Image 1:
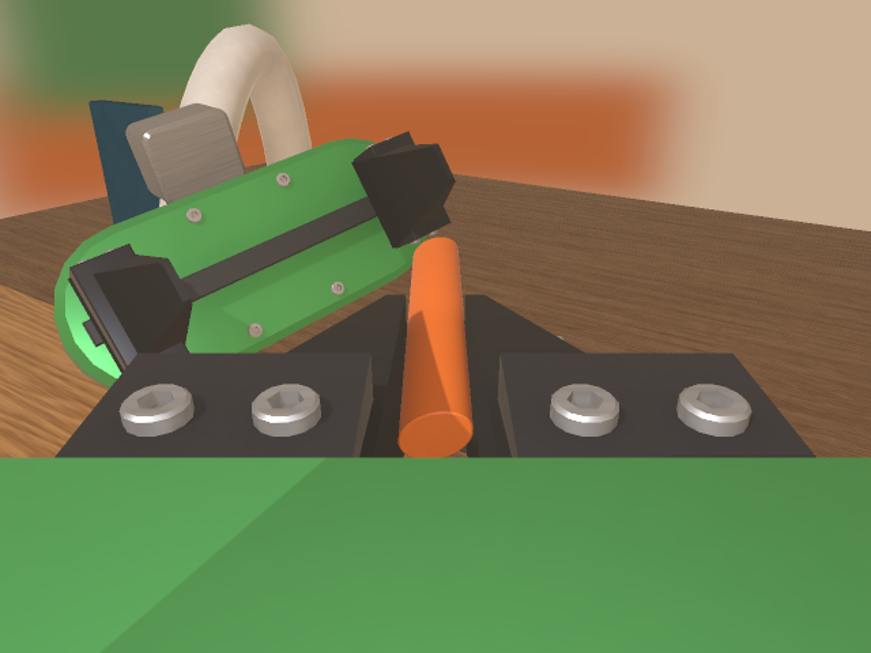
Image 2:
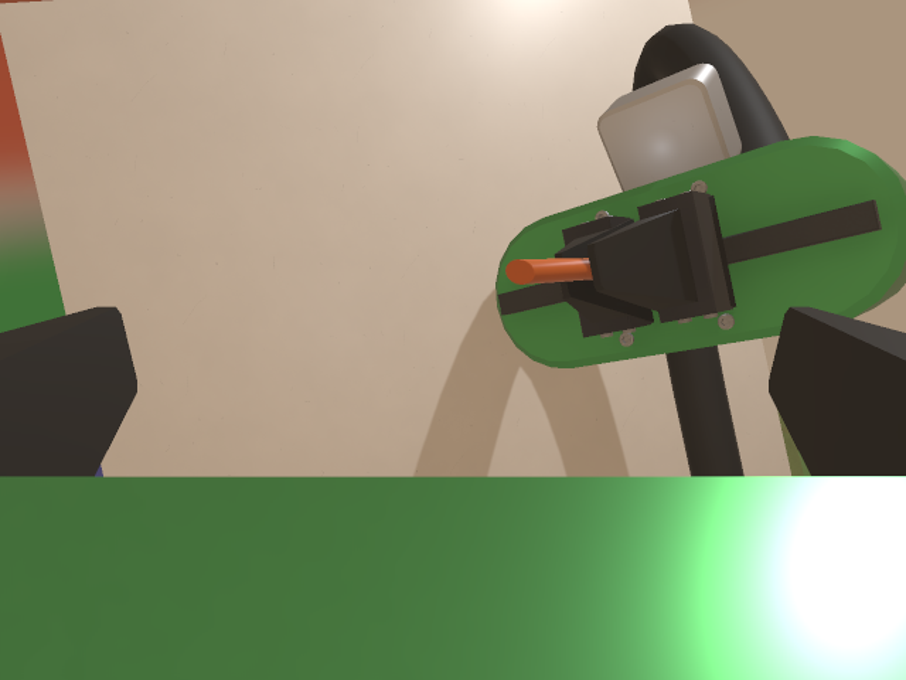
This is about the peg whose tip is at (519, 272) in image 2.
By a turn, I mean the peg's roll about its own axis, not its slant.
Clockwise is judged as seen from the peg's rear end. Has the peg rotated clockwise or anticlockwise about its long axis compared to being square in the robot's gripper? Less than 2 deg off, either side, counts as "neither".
anticlockwise
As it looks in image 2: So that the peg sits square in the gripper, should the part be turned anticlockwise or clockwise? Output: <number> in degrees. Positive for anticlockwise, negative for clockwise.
22
